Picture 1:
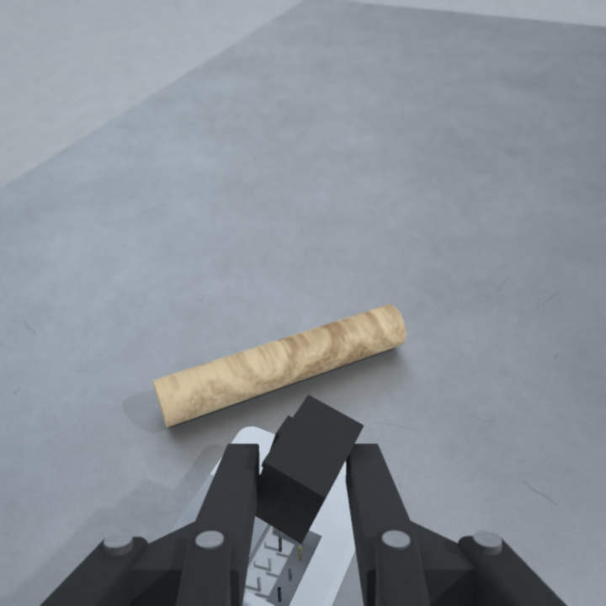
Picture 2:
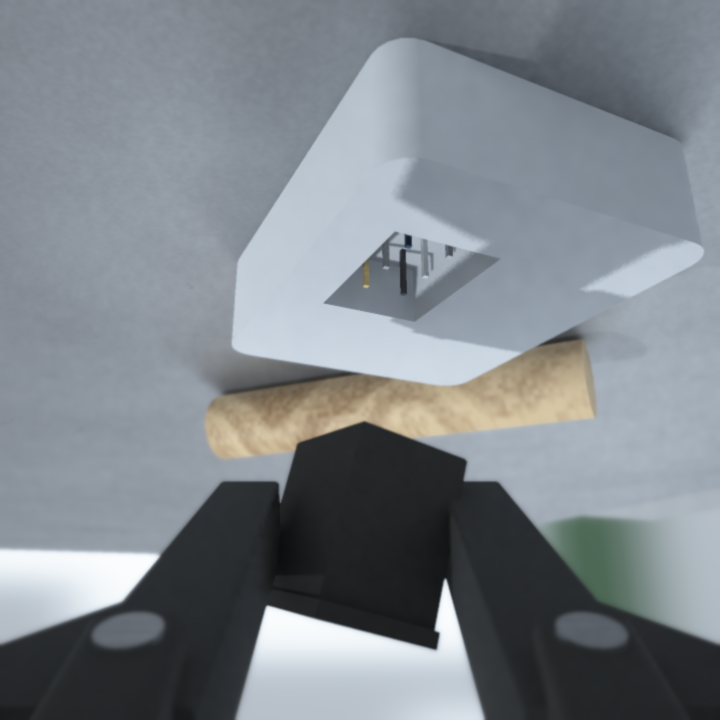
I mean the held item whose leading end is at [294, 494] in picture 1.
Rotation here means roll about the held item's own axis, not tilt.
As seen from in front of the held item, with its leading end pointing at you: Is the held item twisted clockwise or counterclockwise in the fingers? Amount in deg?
26 degrees counterclockwise
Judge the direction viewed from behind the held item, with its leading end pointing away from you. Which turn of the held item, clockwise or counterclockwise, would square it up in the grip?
counterclockwise
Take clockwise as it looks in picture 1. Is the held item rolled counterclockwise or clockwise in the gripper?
clockwise
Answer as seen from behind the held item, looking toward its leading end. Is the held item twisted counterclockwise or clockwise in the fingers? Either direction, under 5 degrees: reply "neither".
clockwise
